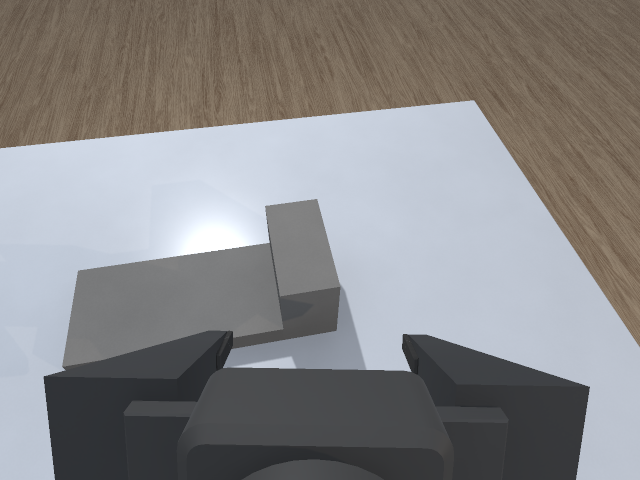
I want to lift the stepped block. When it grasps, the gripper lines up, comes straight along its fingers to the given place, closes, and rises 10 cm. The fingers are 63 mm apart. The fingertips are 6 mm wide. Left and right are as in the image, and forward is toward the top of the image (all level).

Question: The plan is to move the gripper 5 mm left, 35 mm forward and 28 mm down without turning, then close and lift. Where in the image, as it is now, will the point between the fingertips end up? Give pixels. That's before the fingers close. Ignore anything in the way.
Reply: [307, 298]

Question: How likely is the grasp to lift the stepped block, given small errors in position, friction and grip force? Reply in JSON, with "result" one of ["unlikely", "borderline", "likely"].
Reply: {"result": "likely"}

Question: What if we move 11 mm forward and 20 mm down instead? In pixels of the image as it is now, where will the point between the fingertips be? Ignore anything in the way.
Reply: [317, 335]

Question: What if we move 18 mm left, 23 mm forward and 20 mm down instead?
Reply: [277, 311]
